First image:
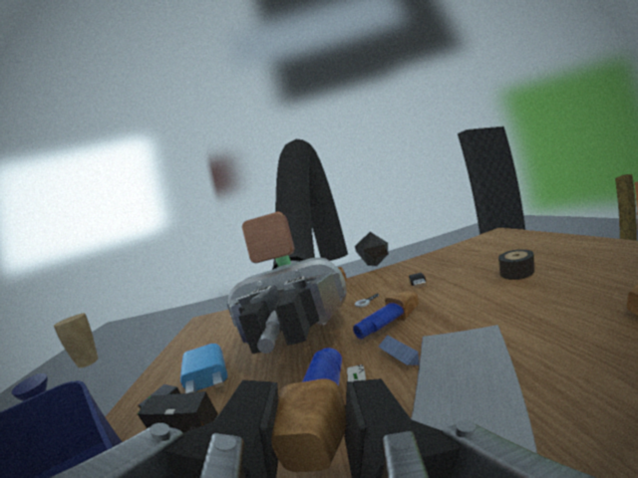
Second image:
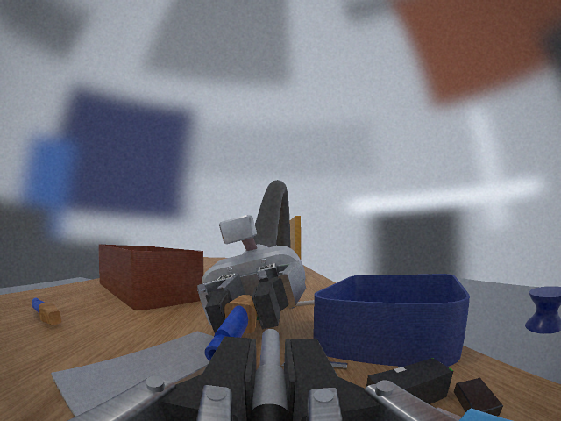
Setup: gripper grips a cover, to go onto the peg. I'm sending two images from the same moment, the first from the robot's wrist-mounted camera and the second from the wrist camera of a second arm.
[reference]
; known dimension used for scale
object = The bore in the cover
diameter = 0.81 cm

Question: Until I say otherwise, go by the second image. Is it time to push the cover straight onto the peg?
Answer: Not yet. Swing the cover's tail end 8° left and 6° to the far side, pivoting on its leading end. Shift the cover 23.1 mm right and 19.9 mm to the near side. Then slide it straight on.
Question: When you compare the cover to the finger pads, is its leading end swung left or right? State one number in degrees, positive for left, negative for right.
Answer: 10
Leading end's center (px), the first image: (329, 359)
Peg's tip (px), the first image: (265, 346)
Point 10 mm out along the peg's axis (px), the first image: (261, 354)
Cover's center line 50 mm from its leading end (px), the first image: (310, 421)
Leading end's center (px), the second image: (215, 356)
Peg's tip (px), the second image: (270, 336)
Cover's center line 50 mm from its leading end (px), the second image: (243, 313)
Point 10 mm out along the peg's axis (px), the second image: (270, 326)
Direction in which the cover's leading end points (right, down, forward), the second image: [-0.13, 0.04, -0.99]
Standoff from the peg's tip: 1.2 mm
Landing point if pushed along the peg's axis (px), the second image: (215, 357)
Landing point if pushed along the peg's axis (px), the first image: (328, 358)
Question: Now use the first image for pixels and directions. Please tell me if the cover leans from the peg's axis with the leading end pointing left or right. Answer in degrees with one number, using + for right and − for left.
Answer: 10
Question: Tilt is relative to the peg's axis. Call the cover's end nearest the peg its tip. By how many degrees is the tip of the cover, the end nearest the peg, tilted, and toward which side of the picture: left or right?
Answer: 10° to the right
